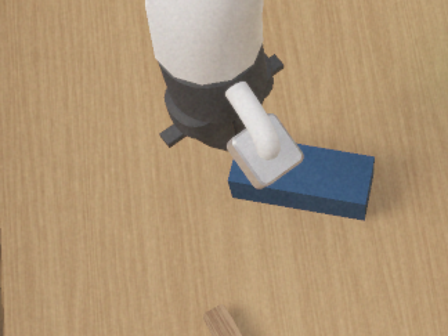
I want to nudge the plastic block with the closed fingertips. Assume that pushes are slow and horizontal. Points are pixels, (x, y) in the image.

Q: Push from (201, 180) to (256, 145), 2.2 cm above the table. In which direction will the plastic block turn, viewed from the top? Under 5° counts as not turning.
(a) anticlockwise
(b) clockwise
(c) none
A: b
